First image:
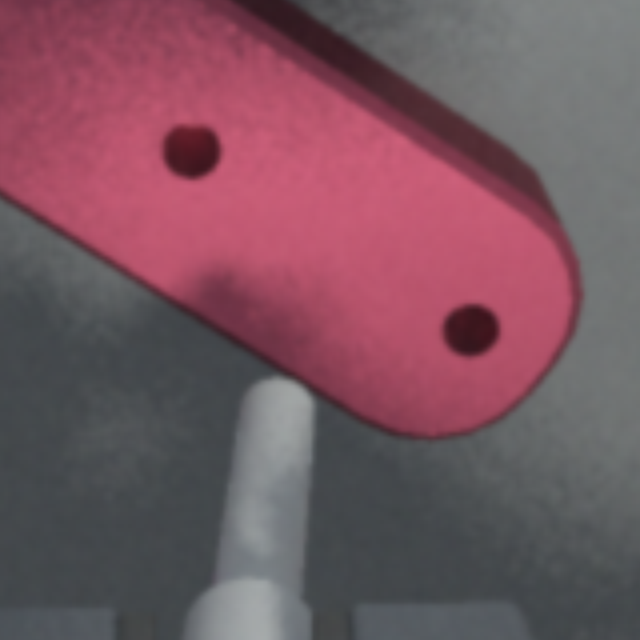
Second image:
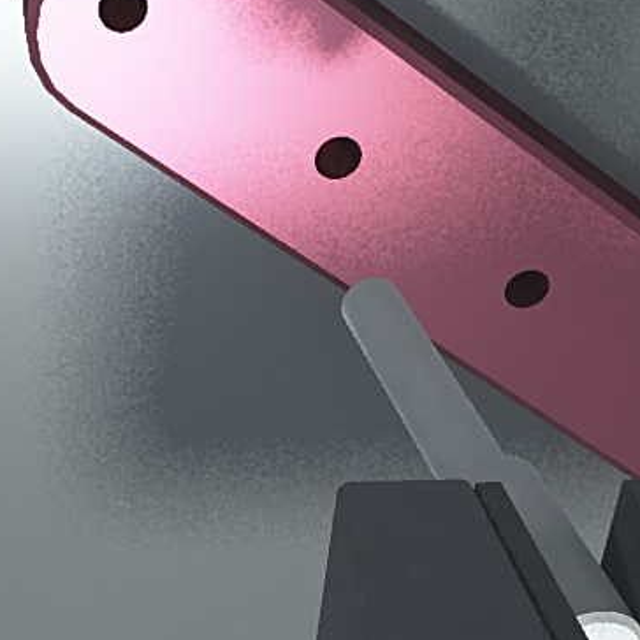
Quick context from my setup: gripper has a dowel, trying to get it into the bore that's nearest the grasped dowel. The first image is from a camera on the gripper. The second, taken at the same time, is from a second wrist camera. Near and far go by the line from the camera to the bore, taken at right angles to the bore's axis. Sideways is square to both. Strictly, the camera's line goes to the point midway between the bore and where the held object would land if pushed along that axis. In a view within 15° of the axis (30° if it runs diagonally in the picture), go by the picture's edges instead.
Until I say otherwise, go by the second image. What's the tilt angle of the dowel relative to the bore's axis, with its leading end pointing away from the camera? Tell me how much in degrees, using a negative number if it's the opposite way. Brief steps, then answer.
If it were straight, the dowel would be seen about 35° from end-on
It's seen about 37° from end-on
Its back end leans 37 - 35 = 2° away from the camera, so its leading end points towards the camera
=> -2
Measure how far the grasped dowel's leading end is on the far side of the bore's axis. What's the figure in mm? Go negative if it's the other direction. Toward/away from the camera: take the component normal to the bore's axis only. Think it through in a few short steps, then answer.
The second image: leading end at x=370, y=302, bore at x=338, y=158
The first image: leading end at x=277, y=411, bore at x=191, y=151
Let g be the gap along the axis, d the offset away from the second image's camera, and s the offset to the right in the second image
s ≈ -3.1 mm
In the second image it looks 12.7 mm out along the axis: 0.48 g + 0.87 d + 0.02 s = 12.7
In the first image it looks 17.9 mm out along the axis: 0.34 g - 0.8 d + 0.5 s = 17.9
Solving: g = 39.9 mm, d = -7.4 mm
=> -7.4
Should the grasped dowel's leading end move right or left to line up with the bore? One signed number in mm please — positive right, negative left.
3.1
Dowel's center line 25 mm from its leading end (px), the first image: x=254, y=614
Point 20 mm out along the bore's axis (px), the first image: x=188, y=237
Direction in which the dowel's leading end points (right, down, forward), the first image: [0.09, -0.34, 0.94]
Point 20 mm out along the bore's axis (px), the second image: x=380, y=243
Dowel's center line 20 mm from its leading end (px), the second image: x=451, y=436
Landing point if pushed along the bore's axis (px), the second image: x=286, y=117
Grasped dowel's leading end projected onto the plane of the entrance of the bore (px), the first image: x=264, y=203
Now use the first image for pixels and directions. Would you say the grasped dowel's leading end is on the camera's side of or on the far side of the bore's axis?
Far side
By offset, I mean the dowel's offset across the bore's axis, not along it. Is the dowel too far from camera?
Yes
